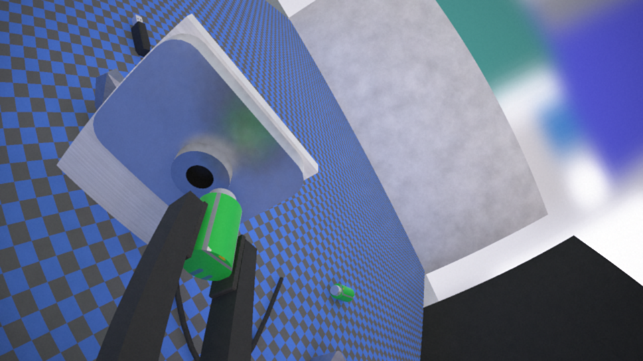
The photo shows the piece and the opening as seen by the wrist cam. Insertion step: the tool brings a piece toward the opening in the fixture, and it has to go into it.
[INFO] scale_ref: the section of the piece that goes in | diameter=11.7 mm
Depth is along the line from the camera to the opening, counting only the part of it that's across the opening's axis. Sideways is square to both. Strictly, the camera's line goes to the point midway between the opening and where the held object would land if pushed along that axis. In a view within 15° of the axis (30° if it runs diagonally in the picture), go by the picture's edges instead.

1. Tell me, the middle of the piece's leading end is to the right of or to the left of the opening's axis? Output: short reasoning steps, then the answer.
Tip at (222, 198), opening at (199, 177)
Gap along the axis ≈ 9.9 mm
Pushed straight in, it lands at (227, 183)
Its miss has a component of 27.8 px to the right
Scale that way ≈ 2.35 px/mm
Offset = 27.8 / 2.35 = 11.8 mm
Final answer: Right

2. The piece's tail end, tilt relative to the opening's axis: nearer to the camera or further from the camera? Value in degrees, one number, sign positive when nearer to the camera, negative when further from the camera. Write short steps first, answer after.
Tip at (222, 198)
30 mm back along its center line: (207, 259)
If it were straight, that would be at (205, 257)
The difference has a component of 1.2 px further from the camera
At about 1.75 px/mm, that's 1.2 / 1.75 = 0.7 mm
Its tail end leans asin(0.7 / 30) = 1° that way, so its tip points nearer to the camera
Final answer: -1

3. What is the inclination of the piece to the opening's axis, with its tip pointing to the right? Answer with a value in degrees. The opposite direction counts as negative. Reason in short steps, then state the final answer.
Tip at (222, 198)
30 mm back along its center line: (207, 259)
If it were straight, that would be at (205, 257)
The difference has a component of 2.4 px to the right
At about 2.97 px/mm, that's 2.4 / 2.97 = 0.8 mm
Its tail end leans asin(0.8 / 30) = 2° that way, so its tip points to the left
Final answer: -2
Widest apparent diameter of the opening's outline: 29 px
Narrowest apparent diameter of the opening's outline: 22 px
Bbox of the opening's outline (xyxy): [185, 165, 213, 188]
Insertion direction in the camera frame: [-0.02, -0.62, 0.78]
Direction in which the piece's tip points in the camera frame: [-0.04, -0.65, 0.76]
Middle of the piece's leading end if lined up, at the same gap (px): (193, 192)
